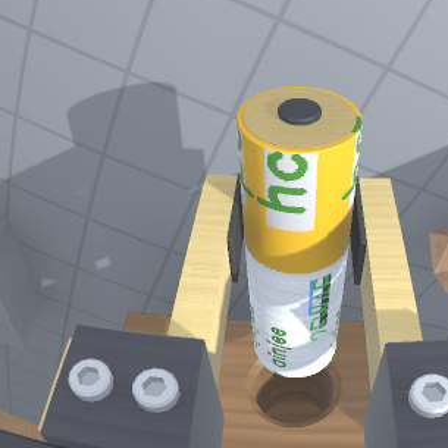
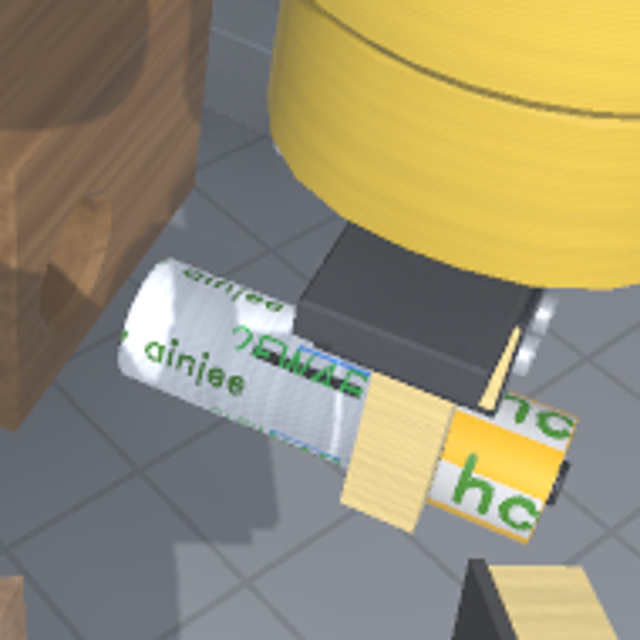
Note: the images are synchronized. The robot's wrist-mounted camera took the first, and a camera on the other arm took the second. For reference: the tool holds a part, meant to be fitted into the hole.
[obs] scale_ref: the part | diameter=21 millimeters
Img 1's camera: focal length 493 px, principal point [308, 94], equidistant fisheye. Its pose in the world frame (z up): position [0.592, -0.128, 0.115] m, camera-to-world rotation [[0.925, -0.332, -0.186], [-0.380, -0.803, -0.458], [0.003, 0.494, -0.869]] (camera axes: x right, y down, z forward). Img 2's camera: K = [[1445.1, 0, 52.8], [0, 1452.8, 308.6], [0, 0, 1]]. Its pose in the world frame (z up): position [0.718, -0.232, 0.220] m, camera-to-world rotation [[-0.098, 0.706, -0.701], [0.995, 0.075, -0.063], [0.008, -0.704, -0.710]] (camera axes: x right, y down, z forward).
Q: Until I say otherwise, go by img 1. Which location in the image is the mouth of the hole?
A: [293, 385]
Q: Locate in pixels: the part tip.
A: [294, 343]
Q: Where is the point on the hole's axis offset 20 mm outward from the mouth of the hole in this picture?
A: [292, 349]
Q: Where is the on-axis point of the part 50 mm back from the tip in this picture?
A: [297, 204]
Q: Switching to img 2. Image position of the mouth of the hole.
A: [76, 262]
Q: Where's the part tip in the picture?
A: [145, 315]
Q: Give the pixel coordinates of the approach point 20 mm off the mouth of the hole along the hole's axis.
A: [184, 303]
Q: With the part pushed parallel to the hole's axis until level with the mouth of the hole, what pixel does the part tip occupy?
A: [75, 288]
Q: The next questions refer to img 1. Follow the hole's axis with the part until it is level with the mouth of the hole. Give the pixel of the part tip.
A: [295, 368]
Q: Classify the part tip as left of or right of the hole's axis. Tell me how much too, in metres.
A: right, 0.0006 m
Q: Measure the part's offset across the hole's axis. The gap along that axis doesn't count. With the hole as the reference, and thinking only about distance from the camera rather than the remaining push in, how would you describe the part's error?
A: Further from the camera than the target
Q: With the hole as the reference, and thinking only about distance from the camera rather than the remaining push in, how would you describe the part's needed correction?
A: Closer to the camera
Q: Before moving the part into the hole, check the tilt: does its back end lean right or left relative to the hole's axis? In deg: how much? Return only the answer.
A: right, 1 degree
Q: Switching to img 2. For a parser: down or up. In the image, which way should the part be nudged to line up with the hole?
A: up
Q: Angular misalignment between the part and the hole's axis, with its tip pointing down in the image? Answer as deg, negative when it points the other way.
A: -1
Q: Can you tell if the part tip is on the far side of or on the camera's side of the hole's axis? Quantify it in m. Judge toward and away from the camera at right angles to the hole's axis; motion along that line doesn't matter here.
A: far side, 0.0039 m
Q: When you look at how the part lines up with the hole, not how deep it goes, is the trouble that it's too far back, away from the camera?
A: Yes
